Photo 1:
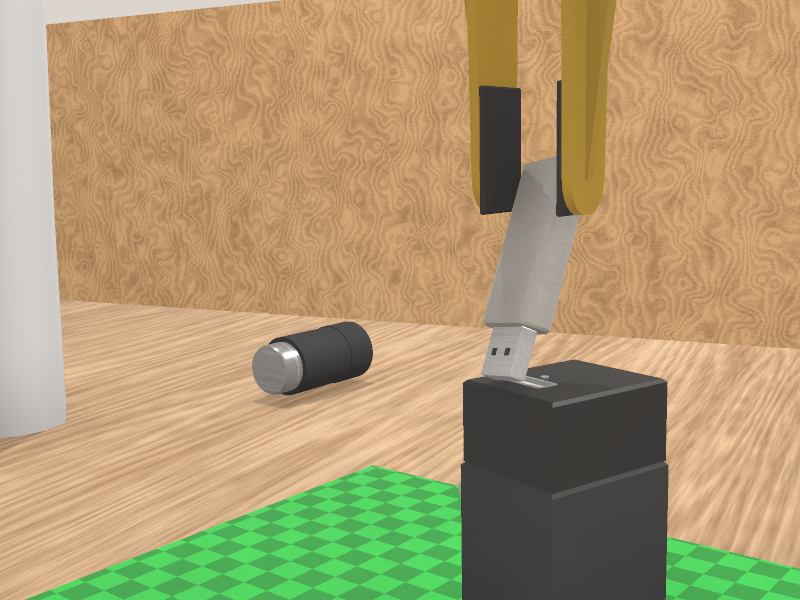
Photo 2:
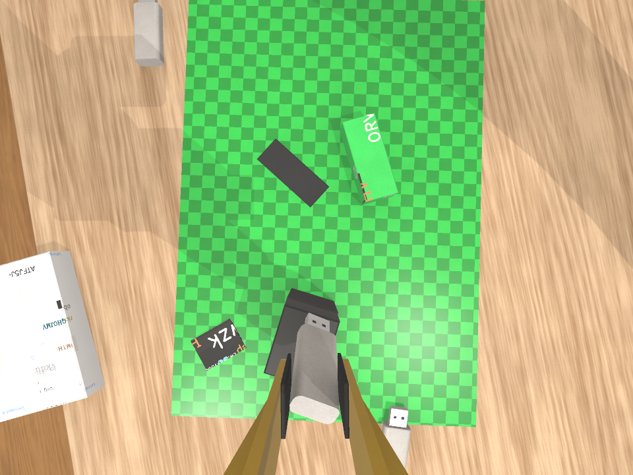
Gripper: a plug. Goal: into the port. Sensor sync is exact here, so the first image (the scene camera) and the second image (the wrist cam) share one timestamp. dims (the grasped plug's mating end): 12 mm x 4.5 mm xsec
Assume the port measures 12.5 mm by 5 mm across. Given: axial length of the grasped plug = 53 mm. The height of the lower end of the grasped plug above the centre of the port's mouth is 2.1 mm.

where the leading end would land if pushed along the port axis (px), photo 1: [502, 387]
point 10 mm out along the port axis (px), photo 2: [313, 340]
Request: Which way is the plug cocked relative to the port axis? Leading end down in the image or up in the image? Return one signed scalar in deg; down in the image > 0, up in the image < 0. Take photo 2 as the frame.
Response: -25.2
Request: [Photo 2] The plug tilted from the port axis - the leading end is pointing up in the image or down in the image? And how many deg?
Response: up, 25.2°
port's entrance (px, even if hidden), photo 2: [313, 334]
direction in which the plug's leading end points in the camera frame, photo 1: [-0.27, 0.95, -0.18]
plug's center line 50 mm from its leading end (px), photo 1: [554, 178]
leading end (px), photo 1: [502, 378]
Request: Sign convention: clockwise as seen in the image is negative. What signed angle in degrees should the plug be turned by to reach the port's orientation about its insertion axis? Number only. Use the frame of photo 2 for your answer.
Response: 8.4
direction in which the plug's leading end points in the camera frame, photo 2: [0.04, -0.40, 0.91]
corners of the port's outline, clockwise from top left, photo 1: [503, 378], [518, 375], [554, 384], [539, 387]
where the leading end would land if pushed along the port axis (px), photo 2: [317, 318]
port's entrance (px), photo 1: [528, 381]
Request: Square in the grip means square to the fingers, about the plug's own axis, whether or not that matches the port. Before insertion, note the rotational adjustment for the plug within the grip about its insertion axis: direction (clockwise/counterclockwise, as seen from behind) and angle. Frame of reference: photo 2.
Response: Counterclockwise, 25.5°
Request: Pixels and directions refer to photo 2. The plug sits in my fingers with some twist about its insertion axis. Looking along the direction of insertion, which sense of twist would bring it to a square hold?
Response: Counterclockwise
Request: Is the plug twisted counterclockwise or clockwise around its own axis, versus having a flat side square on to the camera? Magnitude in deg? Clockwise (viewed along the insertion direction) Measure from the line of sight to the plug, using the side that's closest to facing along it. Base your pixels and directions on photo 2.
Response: clockwise, 23.6°
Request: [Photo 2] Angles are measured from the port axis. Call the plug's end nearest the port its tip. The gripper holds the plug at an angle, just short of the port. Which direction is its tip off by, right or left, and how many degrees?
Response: Right, 1.9 degrees
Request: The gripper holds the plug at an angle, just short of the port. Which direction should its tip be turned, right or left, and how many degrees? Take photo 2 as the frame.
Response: Left, 1.9 degrees
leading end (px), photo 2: [317, 319]
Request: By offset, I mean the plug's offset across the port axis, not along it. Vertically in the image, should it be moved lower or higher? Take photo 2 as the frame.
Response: Lower
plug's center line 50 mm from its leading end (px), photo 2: [314, 403]
